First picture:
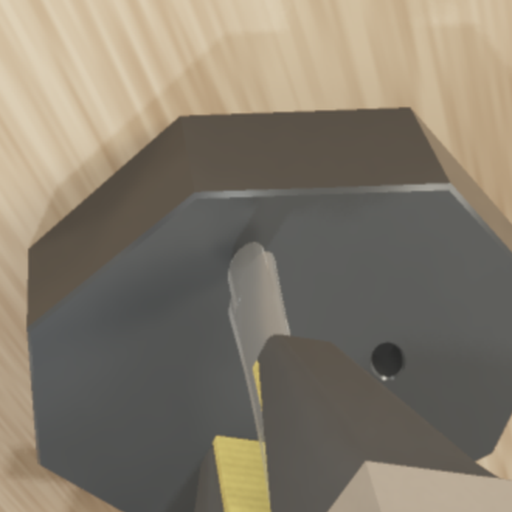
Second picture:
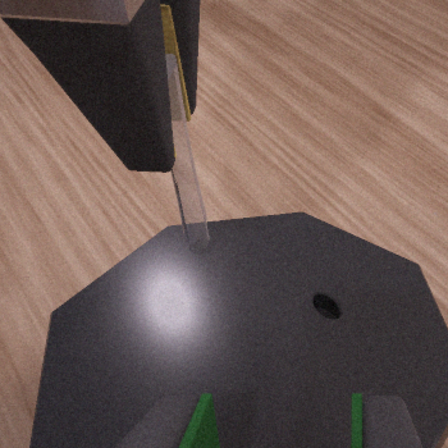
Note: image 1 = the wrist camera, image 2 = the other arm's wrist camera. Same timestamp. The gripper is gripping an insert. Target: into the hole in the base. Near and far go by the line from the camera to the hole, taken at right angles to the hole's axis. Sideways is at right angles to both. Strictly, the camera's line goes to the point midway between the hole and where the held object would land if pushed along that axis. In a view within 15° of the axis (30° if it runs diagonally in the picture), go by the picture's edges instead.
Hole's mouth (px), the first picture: (387, 361)
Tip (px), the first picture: (245, 264)
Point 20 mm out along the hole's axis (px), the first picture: (421, 455)
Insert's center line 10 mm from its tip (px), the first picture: (256, 309)
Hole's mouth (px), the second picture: (326, 305)
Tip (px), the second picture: (199, 242)
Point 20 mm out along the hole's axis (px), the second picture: (328, 240)
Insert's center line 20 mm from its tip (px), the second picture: (184, 173)
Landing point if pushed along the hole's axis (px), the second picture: (200, 249)
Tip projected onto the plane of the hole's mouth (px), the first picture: (243, 254)
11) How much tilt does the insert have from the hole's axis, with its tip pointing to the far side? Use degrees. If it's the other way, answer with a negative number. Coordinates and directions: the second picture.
0
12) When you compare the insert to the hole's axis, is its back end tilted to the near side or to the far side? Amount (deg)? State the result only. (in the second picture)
0°
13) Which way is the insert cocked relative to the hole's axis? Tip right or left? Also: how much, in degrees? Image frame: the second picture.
0°
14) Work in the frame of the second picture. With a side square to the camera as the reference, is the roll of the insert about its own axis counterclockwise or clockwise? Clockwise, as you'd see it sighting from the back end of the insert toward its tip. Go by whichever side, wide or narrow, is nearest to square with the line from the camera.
Clockwise
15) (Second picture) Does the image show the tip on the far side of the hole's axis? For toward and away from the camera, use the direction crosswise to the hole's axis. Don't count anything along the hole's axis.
Yes
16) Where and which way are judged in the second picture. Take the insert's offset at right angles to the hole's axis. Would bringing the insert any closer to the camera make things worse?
No
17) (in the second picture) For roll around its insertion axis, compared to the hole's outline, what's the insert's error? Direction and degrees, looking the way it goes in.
Clockwise 36°
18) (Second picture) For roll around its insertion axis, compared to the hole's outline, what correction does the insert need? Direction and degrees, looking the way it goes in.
Counterclockwise 36°
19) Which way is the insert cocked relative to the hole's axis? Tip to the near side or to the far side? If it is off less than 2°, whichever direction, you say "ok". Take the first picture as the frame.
ok
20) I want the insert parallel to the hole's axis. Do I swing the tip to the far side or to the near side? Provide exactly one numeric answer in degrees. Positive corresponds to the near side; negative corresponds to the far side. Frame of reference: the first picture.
0
